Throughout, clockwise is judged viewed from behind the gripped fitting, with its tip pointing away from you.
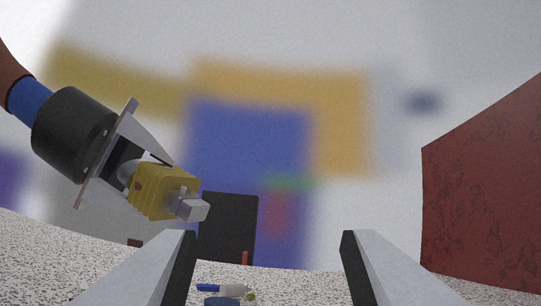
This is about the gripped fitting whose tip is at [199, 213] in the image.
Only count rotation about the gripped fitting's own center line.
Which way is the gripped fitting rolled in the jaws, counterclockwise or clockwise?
clockwise

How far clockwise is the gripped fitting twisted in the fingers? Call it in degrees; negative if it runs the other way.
13
